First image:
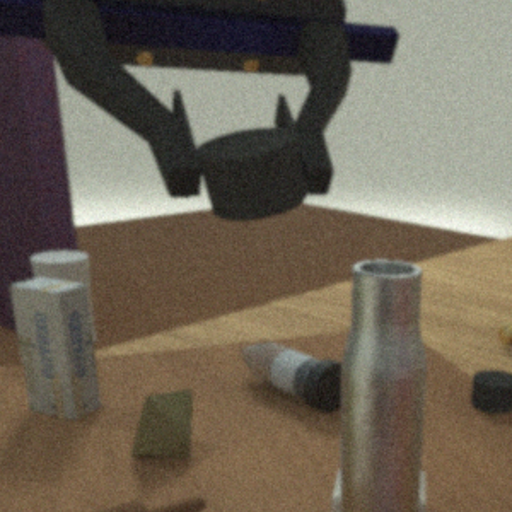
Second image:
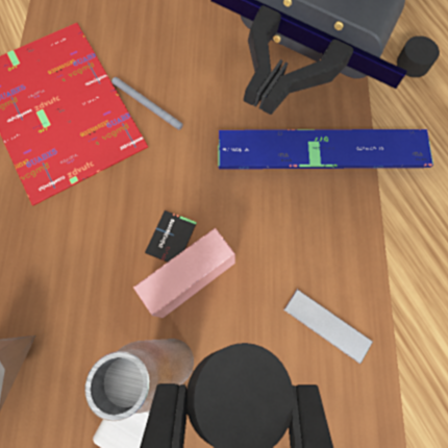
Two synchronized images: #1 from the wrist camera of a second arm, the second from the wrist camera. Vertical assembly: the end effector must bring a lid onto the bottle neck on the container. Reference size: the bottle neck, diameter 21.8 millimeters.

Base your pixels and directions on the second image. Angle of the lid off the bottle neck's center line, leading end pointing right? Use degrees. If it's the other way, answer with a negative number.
-14

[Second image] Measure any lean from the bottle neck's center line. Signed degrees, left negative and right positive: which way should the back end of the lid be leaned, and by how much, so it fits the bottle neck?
-14°
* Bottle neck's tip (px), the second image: (116, 385)

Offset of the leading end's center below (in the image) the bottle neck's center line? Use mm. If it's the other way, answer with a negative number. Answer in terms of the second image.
1
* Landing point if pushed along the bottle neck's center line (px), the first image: (262, 275)
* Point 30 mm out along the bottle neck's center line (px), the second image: (85, 399)
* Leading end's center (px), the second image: (230, 396)

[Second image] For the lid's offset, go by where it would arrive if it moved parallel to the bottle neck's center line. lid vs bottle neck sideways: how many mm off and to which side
39 mm, right

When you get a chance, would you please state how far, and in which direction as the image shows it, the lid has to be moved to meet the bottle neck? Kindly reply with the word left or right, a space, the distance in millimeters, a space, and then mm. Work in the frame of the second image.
left 39 mm
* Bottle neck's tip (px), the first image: (387, 268)
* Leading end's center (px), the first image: (260, 202)

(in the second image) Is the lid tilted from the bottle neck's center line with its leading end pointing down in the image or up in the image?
Down

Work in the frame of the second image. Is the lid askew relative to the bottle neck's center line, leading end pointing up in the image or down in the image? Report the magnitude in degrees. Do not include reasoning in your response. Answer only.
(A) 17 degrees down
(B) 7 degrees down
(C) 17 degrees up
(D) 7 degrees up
B
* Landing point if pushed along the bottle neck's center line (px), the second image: (231, 387)
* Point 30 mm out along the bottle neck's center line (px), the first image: (390, 169)

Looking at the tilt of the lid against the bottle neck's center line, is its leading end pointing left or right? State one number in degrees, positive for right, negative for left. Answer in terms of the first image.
11

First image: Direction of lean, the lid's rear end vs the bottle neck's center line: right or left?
Left
